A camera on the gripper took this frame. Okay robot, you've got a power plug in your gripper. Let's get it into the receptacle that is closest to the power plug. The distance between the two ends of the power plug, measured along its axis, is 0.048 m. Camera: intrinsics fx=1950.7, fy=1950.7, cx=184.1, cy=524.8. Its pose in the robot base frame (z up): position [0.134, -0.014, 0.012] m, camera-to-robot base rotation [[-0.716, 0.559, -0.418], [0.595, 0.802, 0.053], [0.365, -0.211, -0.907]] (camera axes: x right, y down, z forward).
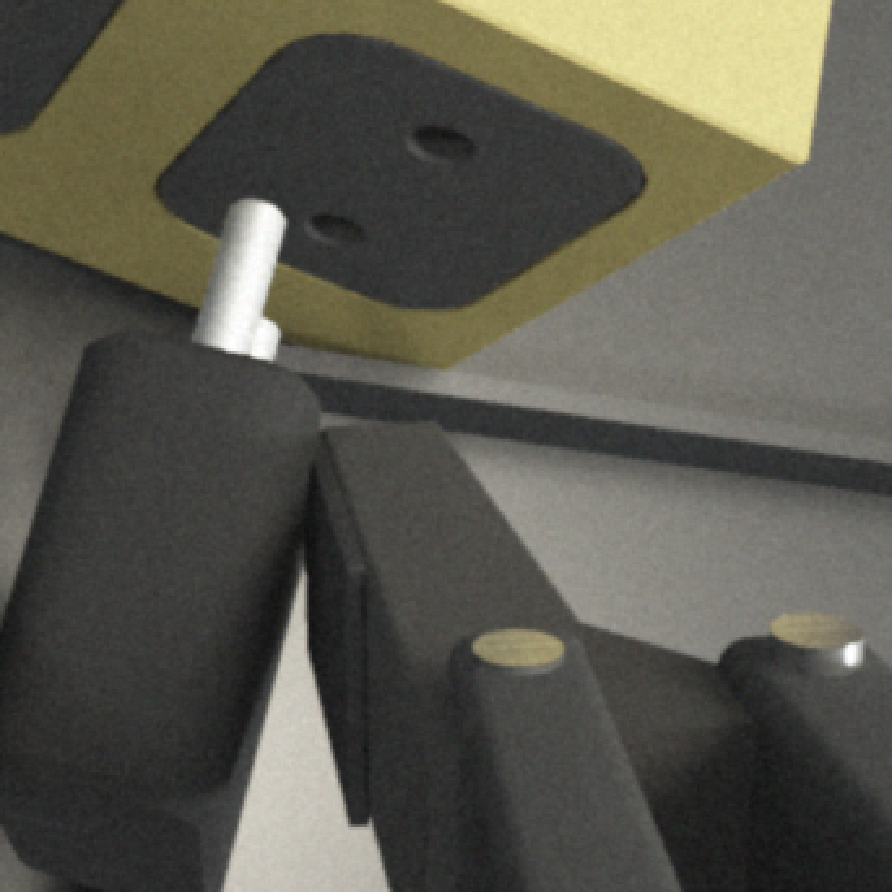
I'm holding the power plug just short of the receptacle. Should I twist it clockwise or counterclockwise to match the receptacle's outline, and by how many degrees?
Clockwise, 24 degrees.

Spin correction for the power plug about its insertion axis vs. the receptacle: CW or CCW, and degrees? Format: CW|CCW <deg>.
CW 24

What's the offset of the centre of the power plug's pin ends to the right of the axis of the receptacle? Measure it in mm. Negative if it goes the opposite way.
-8.6

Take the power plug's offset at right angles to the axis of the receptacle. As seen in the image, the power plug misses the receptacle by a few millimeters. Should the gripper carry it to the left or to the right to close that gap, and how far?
To the right, 8.6 mm

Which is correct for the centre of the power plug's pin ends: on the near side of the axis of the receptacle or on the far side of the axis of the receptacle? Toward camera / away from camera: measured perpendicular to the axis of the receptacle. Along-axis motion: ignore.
Near side

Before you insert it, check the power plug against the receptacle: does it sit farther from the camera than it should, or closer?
Closer

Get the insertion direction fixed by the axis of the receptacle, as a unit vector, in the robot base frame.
[-0.81, -0.59, 0.00]

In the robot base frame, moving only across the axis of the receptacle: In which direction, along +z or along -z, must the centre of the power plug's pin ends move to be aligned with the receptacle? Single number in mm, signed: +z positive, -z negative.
0.8

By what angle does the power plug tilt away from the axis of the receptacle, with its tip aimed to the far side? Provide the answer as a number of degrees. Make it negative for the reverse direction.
2

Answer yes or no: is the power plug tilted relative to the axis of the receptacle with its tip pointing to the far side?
Yes

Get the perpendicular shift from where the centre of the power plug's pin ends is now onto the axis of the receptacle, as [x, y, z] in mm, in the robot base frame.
[-5.2, 7.2, 0.8]

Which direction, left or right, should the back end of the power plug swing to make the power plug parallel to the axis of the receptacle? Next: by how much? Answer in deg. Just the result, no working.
Right, 1 degree
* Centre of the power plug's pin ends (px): [257, 270]
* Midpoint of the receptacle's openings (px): [384, 190]
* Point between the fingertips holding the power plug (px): [147, 550]
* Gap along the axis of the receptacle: 10.7 mm
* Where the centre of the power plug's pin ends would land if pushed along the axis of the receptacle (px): [285, 154]
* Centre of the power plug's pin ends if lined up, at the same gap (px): [358, 306]
